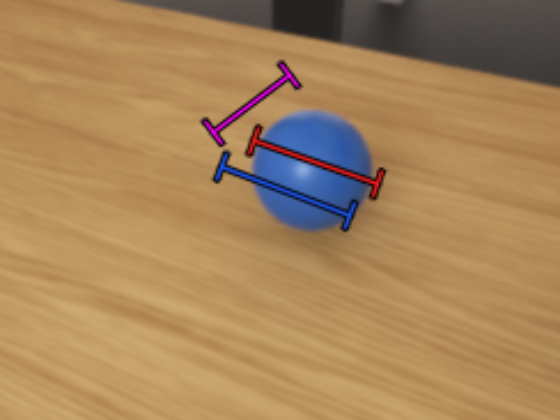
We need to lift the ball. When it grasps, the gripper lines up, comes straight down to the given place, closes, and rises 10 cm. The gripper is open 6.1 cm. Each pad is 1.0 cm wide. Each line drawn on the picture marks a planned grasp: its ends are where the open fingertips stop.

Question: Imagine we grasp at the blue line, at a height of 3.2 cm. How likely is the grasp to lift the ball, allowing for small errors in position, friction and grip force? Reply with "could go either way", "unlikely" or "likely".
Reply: unlikely
